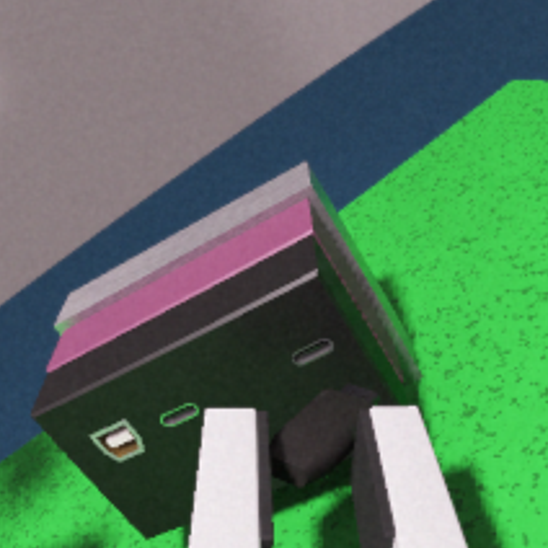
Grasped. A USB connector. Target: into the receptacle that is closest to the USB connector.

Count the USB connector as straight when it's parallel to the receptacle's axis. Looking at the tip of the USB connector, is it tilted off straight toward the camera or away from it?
Away
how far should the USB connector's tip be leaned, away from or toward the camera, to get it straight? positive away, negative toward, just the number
-11°
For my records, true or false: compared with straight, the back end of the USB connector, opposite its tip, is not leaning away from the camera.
True
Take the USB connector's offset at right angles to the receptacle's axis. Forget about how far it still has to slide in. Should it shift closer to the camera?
Yes
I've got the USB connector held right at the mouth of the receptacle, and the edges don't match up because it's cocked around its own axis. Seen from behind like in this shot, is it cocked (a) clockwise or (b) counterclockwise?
a
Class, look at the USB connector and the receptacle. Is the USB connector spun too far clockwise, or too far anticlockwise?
clockwise
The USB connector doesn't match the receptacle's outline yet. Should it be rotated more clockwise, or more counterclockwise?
It should be rotated more counterclockwise.
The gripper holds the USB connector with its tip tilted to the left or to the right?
The tip is tilted to the right.
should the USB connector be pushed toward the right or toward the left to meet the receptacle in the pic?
toward the left
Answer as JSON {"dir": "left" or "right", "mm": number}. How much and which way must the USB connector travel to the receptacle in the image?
{"dir": "left", "mm": 9.3}
